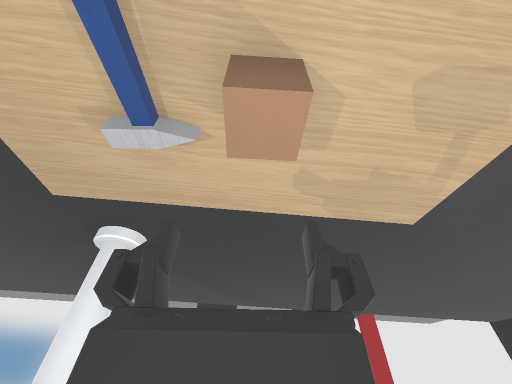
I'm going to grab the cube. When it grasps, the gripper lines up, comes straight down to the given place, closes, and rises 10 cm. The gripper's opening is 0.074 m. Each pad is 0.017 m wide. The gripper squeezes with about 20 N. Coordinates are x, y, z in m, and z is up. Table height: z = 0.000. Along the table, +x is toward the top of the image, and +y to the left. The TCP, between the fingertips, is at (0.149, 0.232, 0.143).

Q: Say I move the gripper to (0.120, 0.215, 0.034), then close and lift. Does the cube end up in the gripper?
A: No.

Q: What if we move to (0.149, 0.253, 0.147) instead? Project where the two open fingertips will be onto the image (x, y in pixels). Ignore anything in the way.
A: (138, 233) and (268, 236)

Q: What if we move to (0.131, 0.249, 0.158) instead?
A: (152, 264) and (274, 266)

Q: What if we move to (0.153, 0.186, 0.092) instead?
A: (257, 164) and (360, 165)
